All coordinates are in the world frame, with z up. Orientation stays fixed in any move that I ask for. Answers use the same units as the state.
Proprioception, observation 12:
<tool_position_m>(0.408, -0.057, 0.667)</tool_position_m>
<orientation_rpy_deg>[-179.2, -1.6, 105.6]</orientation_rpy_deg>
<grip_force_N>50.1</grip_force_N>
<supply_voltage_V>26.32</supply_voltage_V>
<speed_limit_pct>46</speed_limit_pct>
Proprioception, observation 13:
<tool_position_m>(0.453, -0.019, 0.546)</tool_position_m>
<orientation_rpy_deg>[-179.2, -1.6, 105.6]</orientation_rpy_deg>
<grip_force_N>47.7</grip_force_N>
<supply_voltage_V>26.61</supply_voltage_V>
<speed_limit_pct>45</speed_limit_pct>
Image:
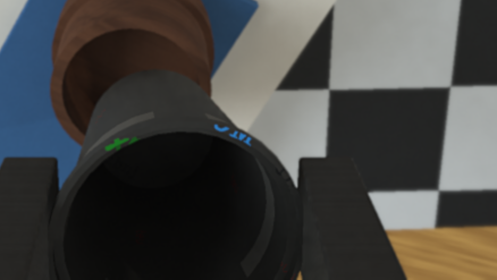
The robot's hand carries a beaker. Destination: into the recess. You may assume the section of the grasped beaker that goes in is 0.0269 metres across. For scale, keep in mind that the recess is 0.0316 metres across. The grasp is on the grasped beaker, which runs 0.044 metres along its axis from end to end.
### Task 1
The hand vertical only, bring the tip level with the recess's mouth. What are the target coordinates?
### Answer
(0.453, -0.019, 0.531)
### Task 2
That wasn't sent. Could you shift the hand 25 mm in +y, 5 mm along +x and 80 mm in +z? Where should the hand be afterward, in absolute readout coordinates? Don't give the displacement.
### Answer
(0.458, 0.006, 0.626)
